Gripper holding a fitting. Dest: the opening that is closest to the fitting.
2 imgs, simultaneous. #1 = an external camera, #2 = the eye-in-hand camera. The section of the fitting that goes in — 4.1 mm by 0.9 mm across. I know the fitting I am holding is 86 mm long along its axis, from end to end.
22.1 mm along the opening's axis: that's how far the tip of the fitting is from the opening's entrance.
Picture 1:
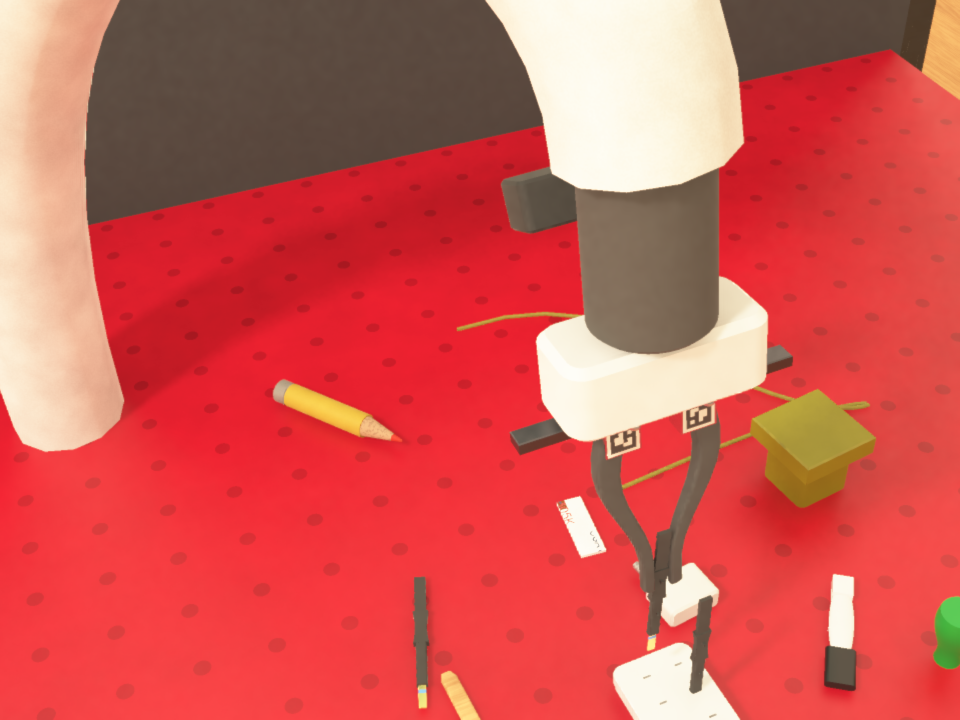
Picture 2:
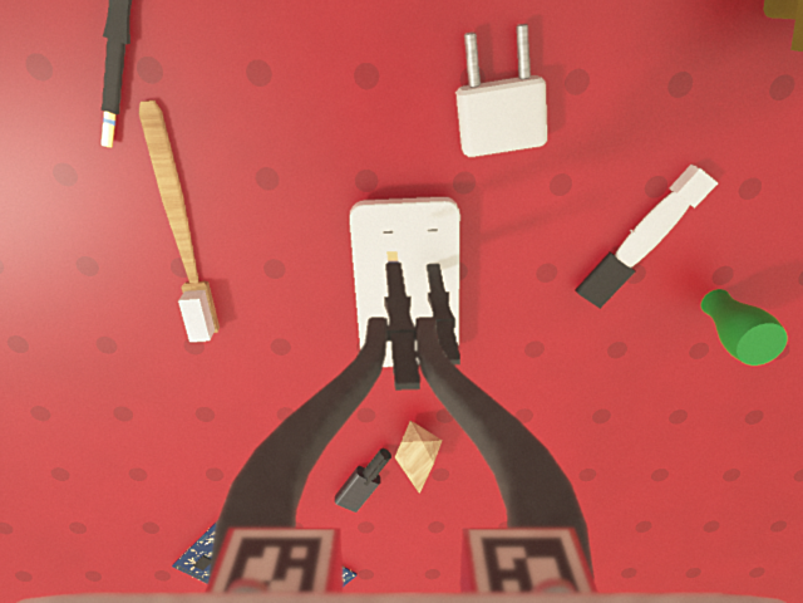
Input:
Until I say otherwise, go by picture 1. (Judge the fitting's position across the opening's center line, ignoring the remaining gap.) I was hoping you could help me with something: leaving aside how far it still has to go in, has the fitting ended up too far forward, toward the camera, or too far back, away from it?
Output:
back
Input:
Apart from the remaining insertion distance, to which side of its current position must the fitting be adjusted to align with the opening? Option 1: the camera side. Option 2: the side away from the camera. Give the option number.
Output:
1
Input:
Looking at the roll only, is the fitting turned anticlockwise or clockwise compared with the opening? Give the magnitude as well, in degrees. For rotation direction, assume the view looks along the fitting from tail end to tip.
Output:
Unclear from this view: somewhere between 10.0° clockwise and 21.0° anticlockwise. A closer look or another angle would help.
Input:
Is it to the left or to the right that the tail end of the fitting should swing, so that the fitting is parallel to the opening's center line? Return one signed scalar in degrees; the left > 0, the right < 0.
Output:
1.5
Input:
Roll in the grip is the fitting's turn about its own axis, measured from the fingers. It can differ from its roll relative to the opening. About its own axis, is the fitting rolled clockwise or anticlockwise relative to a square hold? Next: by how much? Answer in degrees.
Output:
Hard to tell from this view: probably between 7.0° clockwise and 24.0° anticlockwise. I'd look again from closer, or from another side.
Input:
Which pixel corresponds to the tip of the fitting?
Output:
(650, 648)
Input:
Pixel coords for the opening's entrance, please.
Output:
(646, 676)
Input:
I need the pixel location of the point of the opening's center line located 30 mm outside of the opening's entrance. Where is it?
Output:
(649, 640)
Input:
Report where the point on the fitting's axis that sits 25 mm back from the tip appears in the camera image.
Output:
(654, 617)
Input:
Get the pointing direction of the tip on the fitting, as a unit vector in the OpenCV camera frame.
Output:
[0.02, 0.77, 0.64]
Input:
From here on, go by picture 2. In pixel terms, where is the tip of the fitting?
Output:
(391, 252)
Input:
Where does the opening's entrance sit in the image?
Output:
(388, 232)
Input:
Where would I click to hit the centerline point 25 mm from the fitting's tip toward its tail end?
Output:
(395, 280)
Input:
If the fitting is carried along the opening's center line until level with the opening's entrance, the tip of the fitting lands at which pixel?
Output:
(391, 231)
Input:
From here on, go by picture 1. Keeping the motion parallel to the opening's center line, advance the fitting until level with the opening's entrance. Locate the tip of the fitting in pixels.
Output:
(648, 675)
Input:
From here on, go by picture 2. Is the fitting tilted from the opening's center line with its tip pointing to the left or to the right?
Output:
Left
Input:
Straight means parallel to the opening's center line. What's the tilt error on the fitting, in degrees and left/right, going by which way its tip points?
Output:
1.8° left
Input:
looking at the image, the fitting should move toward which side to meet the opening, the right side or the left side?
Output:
the left side
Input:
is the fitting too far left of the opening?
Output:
no
